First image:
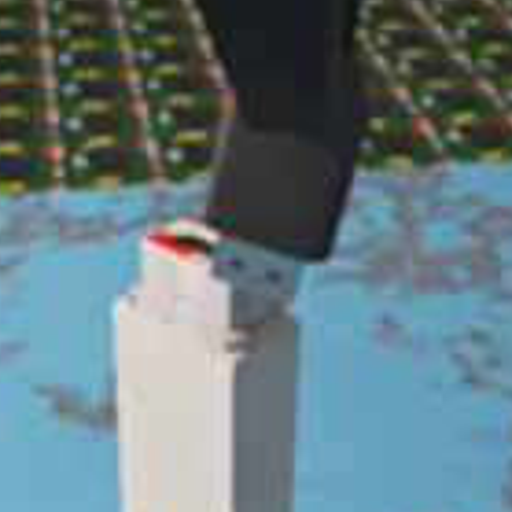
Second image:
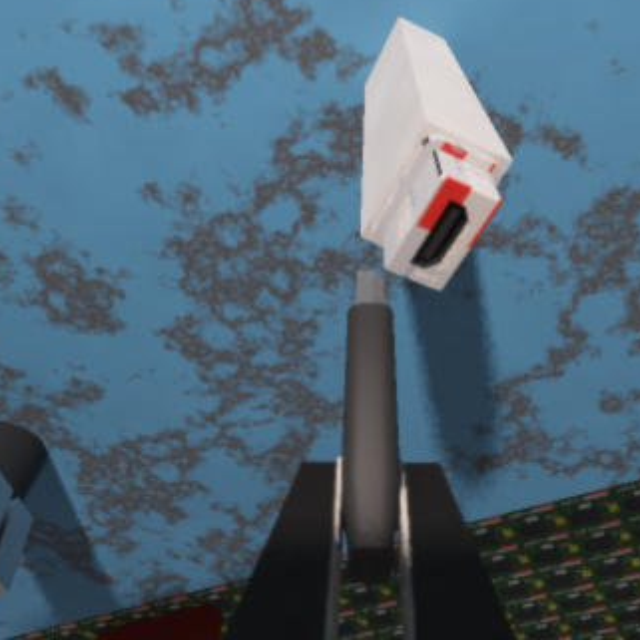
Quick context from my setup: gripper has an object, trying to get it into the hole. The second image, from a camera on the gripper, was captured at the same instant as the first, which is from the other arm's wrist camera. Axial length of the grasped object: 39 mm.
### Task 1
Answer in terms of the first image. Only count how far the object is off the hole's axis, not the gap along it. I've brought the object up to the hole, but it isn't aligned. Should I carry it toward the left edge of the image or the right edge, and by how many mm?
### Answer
The left edge, 7.7 mm
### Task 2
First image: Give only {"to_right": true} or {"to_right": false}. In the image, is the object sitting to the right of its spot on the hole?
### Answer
{"to_right": true}
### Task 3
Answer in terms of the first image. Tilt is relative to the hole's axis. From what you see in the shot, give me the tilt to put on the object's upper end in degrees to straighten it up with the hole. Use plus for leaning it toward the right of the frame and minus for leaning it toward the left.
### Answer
-11°
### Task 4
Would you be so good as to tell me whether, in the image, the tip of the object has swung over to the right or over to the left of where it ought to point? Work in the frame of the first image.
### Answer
It has swung 11° over to the left.
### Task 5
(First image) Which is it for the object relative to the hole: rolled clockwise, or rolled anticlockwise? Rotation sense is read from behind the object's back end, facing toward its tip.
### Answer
anticlockwise
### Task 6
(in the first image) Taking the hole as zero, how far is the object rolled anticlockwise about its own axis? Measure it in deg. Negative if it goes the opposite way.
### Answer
26
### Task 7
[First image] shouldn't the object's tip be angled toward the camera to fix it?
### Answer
yes
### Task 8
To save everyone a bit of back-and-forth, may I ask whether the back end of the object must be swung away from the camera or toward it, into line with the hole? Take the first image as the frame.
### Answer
Away
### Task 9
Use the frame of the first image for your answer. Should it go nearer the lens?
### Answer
No
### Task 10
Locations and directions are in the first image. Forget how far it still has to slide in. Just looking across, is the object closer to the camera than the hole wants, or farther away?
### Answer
closer
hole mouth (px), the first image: (206, 248)
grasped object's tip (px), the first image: (253, 285)
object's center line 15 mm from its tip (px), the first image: (274, 204)
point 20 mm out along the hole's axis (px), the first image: (206, 138)
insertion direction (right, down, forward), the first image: [0.03, 0.83, 0.55]
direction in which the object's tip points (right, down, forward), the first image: [-0.16, 0.79, 0.59]
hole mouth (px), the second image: (441, 237)
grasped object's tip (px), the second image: (370, 295)
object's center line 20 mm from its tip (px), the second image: (370, 405)
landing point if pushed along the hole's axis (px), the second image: (370, 289)
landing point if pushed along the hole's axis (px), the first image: (253, 293)
